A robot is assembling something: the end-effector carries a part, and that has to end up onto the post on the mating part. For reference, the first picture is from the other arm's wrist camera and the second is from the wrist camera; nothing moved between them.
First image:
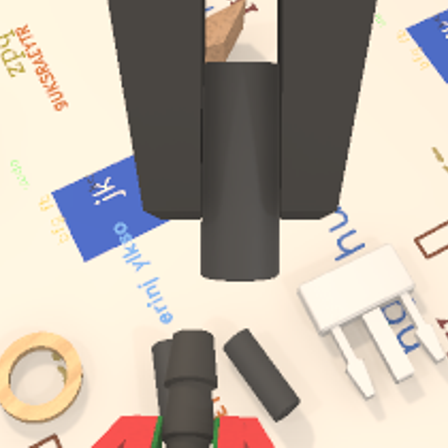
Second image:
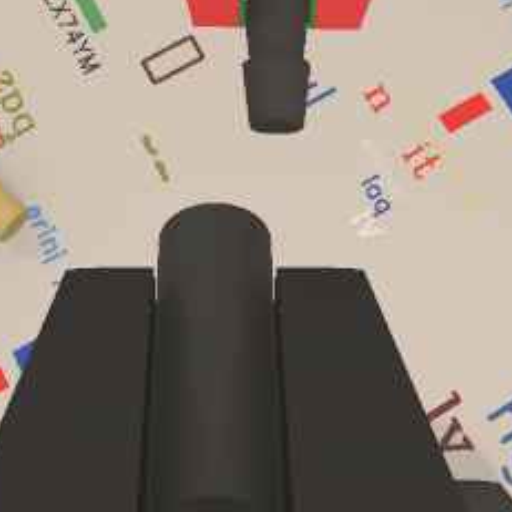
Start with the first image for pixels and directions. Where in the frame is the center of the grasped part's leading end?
(239, 275)
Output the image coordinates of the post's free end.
(193, 336)
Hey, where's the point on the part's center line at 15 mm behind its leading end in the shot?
(240, 165)
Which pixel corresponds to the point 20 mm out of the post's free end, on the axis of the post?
(200, 195)
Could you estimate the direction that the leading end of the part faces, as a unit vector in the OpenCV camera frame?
[-0.01, 0.99, -0.14]
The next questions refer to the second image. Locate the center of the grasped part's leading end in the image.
(214, 240)
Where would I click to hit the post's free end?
(276, 126)
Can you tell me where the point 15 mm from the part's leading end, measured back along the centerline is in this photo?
(214, 374)
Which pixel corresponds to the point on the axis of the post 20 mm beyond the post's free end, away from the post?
(277, 344)
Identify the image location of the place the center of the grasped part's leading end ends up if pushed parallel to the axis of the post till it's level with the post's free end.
(216, 137)
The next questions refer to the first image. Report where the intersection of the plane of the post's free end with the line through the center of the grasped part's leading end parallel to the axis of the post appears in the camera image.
(237, 348)
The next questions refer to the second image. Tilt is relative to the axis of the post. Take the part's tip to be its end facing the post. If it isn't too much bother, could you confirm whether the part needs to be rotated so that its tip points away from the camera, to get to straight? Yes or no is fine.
No
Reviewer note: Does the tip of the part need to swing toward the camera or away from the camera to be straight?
The tip needs to swing 30.6° toward the camera.
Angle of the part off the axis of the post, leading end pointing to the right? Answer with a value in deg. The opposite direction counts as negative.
-1.5
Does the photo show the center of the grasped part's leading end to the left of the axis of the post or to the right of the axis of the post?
Left
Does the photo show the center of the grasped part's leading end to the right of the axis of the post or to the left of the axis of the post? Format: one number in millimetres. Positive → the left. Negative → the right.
5.9
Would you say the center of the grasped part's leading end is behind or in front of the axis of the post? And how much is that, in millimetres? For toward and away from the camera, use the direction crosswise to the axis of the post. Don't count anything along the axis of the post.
4.2 mm behind
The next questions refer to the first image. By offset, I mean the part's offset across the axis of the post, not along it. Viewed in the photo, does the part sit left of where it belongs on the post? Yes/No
No
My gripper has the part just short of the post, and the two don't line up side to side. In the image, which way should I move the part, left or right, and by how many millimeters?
Left, 5.9 mm
